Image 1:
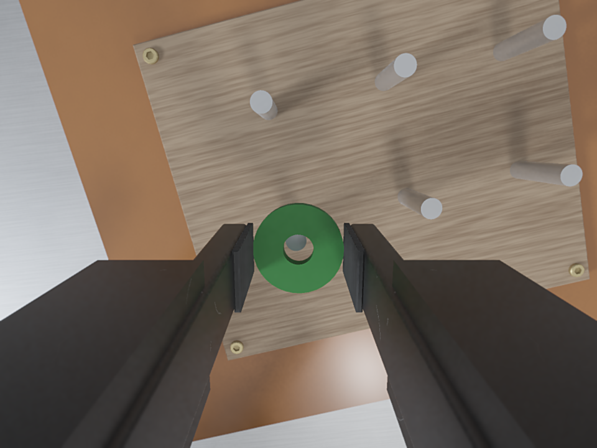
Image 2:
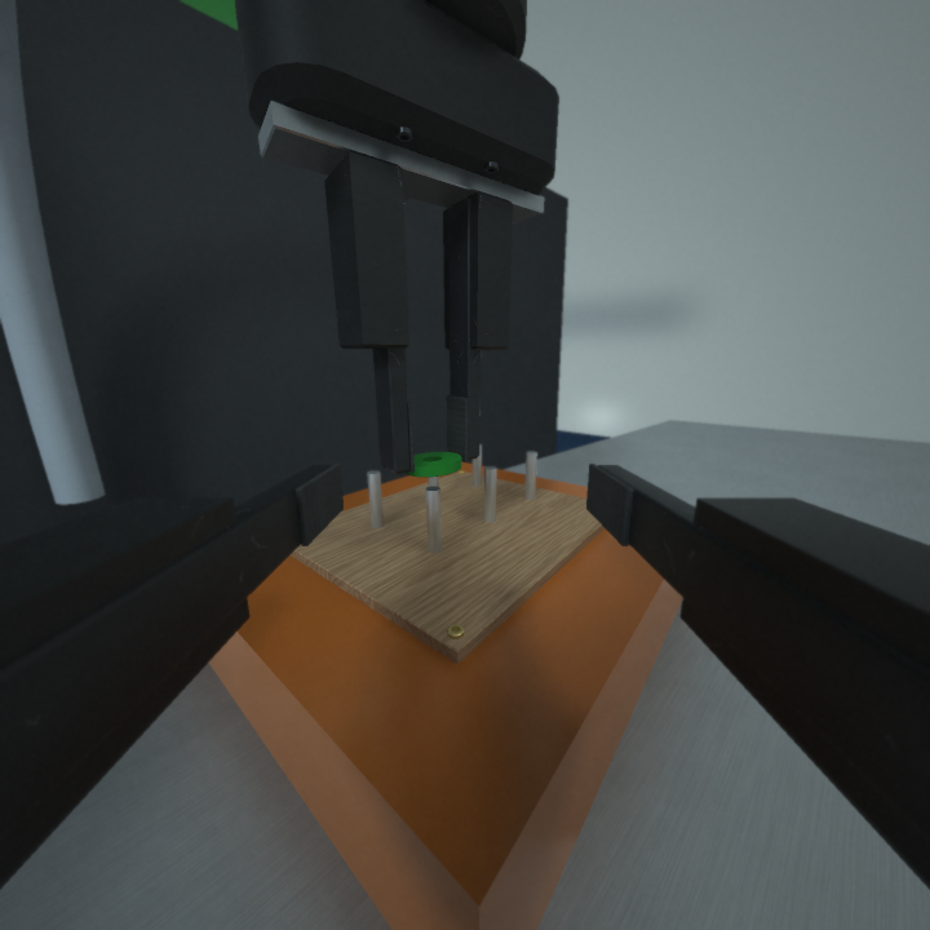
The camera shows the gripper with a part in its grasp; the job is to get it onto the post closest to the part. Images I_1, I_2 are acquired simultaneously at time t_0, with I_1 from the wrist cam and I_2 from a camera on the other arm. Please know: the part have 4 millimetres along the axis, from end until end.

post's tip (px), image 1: (296, 240)
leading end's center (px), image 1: (298, 246)
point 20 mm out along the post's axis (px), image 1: (295, 258)
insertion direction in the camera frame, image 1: [0.00, -0.19, 0.98]
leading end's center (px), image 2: (433, 468)
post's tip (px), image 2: (432, 488)
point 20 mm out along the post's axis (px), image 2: (431, 444)
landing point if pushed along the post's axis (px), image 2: (433, 487)
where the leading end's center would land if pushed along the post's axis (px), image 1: (298, 239)
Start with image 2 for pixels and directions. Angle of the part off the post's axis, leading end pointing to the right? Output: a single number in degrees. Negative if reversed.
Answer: +3
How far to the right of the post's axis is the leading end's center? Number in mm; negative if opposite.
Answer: 0
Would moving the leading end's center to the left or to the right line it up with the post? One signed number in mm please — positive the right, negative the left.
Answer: 0
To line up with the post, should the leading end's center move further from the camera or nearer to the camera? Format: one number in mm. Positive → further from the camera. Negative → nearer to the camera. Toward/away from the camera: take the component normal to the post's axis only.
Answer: -1
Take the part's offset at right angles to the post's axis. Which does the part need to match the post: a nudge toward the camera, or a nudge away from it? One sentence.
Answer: It needs a nudge toward the camera.
